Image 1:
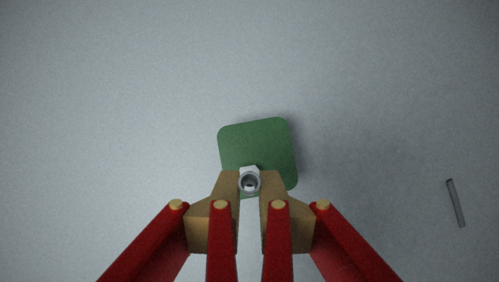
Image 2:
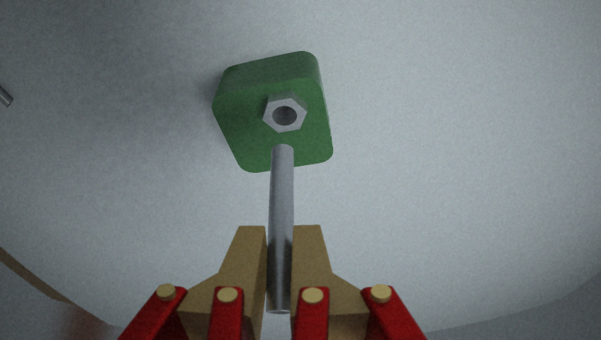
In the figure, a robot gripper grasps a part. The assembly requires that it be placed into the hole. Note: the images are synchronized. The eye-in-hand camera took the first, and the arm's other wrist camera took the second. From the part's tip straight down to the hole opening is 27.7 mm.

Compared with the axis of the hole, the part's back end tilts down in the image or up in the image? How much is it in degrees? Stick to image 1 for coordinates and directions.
9 degrees up
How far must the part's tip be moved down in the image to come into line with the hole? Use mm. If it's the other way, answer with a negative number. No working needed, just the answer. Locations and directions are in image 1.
-4.3
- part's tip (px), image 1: (249, 189)
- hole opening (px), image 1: (249, 178)
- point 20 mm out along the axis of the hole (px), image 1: (249, 181)
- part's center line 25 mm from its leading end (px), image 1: (249, 187)
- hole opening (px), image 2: (284, 116)
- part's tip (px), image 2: (282, 150)
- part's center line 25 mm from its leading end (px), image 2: (281, 209)
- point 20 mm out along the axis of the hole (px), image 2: (283, 145)
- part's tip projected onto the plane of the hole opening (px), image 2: (284, 108)
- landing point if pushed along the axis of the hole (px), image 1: (249, 184)
